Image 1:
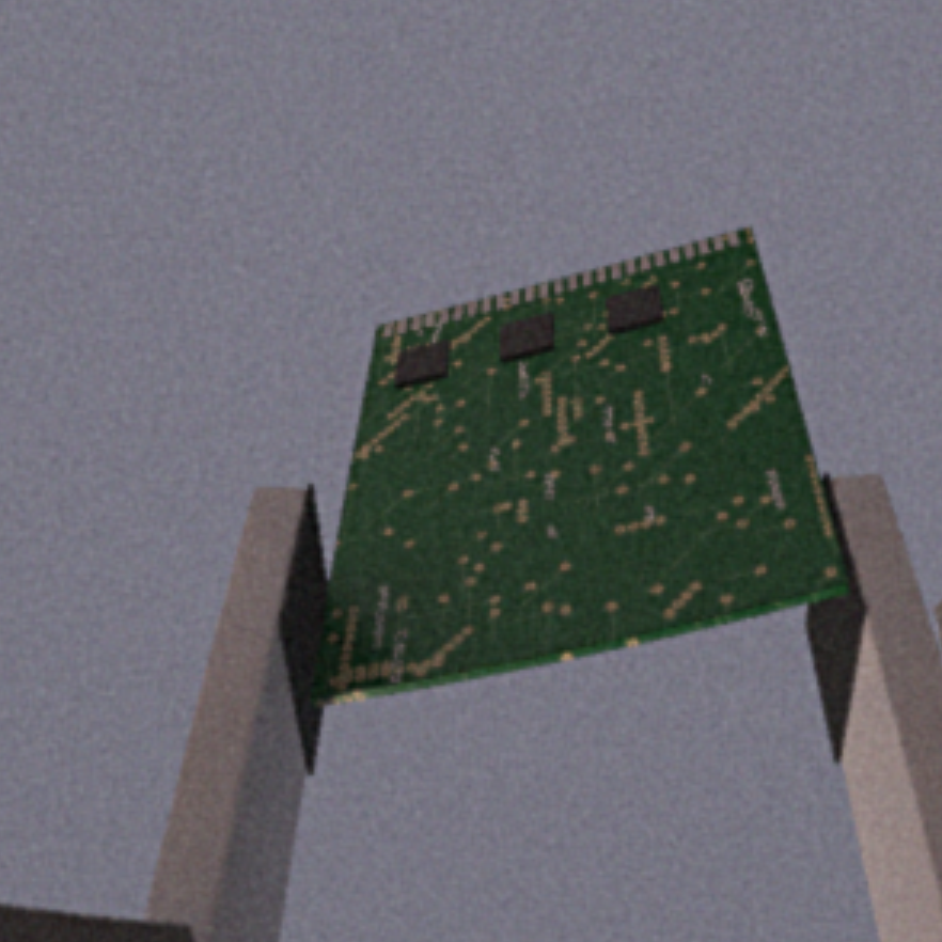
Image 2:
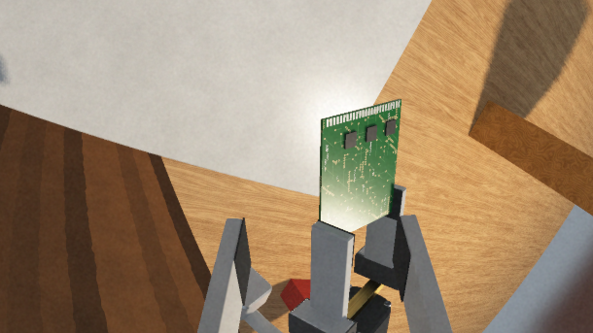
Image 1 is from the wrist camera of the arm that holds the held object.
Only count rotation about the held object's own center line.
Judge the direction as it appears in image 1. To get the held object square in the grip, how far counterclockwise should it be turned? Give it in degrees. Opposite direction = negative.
-16
